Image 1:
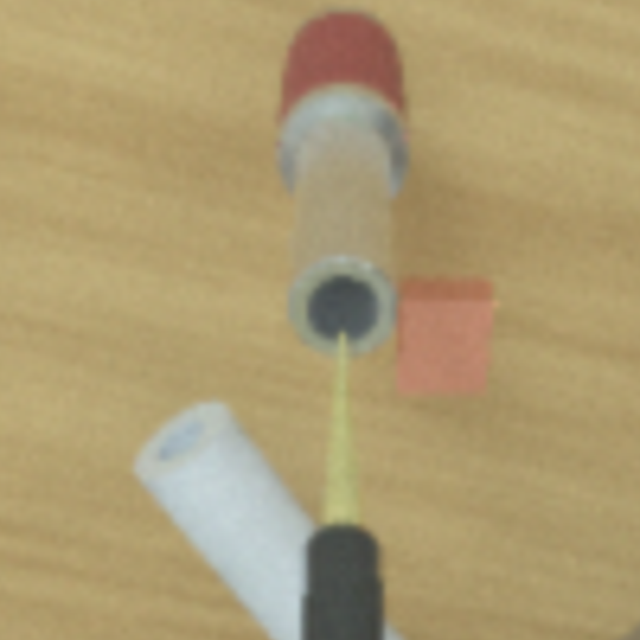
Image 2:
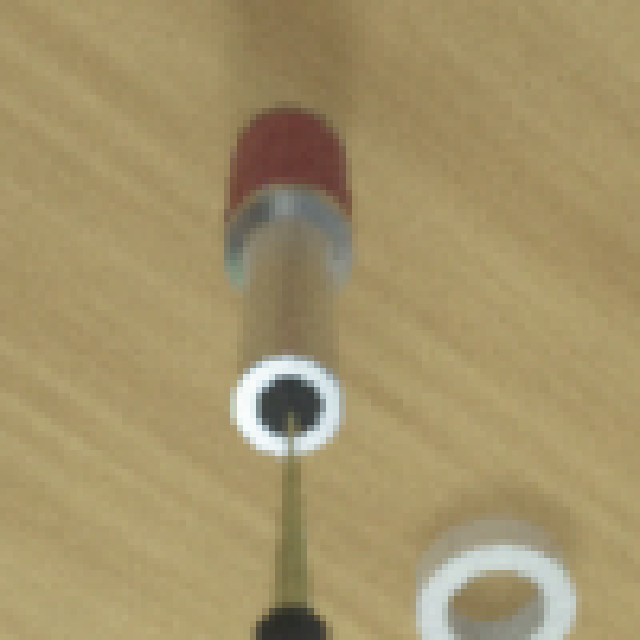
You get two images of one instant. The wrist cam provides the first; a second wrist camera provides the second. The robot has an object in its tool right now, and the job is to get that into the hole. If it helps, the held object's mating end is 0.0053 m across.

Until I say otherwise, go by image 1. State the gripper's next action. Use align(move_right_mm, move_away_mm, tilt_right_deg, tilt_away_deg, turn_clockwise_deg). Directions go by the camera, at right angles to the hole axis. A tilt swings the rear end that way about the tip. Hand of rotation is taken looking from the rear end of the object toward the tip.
align(0.1, -1.0, 0, 0, 0)
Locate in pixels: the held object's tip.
[342, 334]
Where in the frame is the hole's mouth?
[342, 310]
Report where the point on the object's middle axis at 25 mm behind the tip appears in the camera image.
[342, 426]
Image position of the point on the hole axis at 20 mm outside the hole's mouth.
[342, 379]
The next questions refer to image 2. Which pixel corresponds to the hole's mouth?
[288, 407]
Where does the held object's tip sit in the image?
[291, 418]
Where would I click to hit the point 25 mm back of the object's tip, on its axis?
[291, 510]
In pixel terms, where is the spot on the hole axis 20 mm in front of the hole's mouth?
[288, 475]
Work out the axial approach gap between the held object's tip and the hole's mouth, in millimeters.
5.4
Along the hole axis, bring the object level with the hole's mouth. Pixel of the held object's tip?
[291, 401]
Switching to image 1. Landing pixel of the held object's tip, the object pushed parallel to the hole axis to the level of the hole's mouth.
[342, 316]
